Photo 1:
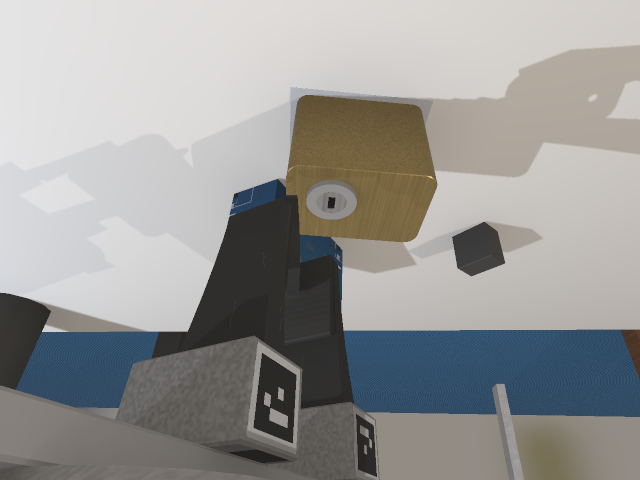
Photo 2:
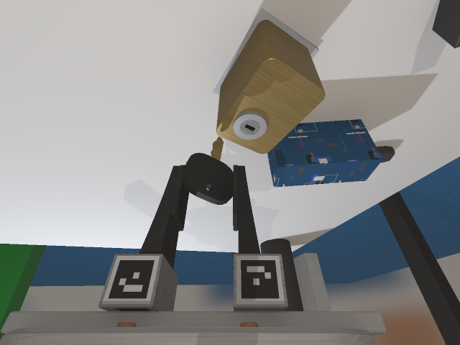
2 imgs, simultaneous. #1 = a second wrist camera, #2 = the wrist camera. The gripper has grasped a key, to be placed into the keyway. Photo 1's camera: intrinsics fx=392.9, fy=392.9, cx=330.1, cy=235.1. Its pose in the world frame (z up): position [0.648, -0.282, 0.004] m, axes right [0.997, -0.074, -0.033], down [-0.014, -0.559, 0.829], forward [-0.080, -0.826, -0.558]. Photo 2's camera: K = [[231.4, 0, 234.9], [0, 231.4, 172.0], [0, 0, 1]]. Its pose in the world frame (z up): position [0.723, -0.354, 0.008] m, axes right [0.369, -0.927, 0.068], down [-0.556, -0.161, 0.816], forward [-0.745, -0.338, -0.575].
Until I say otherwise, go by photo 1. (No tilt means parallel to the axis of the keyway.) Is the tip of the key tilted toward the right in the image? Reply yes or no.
no
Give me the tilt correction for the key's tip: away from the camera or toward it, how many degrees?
Toward the camera, 8.0°
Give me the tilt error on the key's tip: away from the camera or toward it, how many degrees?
Away from the camera, 8.0°
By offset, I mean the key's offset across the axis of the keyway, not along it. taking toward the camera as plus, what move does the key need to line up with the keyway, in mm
-12.2 mm
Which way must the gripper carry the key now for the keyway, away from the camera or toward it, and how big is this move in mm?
Away from the camera, 12.2 mm.
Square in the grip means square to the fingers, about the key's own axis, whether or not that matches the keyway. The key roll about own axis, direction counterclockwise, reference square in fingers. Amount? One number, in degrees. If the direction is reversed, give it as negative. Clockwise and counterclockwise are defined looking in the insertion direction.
-30.8
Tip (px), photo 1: [289, 178]
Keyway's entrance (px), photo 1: [331, 202]
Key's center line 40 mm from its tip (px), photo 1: [292, 255]
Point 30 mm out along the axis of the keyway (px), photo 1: [329, 264]
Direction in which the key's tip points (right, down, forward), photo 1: [-0.10, -0.68, 0.72]
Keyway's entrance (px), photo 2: [249, 127]
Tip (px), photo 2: [219, 138]
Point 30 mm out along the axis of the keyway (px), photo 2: [251, 165]
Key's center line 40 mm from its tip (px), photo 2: [209, 183]
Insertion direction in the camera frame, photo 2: [0.01, -0.79, 0.61]
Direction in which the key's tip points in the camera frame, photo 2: [0.07, -0.67, 0.74]
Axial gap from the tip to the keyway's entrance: 0.9 mm
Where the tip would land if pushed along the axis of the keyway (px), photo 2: [219, 137]
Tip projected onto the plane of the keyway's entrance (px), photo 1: [289, 176]
